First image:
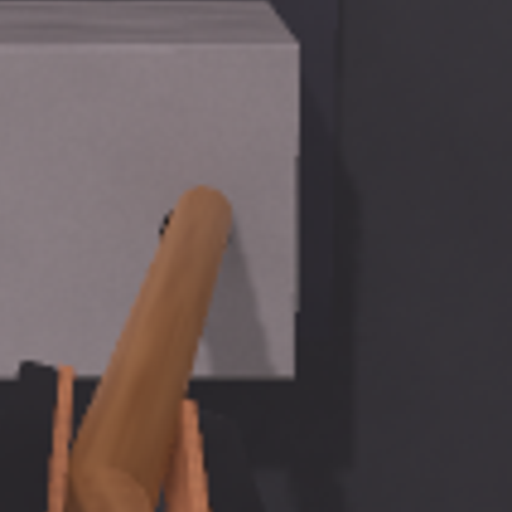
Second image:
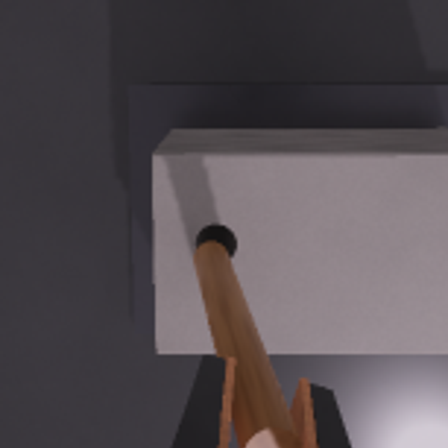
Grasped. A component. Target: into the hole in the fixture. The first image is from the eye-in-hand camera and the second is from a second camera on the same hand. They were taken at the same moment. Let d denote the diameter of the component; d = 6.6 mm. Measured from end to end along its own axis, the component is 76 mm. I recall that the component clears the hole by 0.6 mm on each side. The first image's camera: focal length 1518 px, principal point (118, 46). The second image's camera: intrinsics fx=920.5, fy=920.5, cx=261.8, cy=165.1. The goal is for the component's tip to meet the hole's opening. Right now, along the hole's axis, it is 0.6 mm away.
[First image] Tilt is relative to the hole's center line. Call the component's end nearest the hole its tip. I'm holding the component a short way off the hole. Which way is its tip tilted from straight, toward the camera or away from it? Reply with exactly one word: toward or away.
away
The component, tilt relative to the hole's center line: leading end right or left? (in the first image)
right
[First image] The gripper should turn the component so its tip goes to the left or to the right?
So the tip goes to the left.
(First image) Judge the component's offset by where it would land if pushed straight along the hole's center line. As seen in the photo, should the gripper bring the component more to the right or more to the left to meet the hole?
It should bring it more to the left.
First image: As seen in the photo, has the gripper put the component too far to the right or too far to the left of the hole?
It has put it too far to the right.
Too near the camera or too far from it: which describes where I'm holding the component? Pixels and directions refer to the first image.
Too near the camera.
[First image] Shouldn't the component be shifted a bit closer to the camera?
No
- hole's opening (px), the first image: (194, 236)
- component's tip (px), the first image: (203, 215)
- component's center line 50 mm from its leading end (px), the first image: (150, 369)
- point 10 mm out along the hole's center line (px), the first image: (198, 262)
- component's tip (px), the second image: (210, 258)
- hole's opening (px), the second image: (216, 244)
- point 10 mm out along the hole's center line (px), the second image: (213, 258)
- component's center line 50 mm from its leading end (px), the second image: (243, 361)
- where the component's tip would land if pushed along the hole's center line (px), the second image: (211, 258)
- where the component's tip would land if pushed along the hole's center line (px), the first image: (203, 213)
